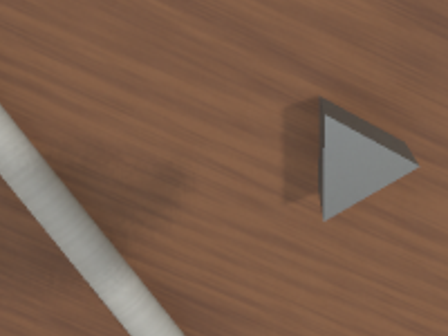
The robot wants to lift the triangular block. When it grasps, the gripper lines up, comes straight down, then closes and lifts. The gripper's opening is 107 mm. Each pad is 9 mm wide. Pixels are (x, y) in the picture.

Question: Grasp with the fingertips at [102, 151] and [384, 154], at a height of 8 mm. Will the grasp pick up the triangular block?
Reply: No.
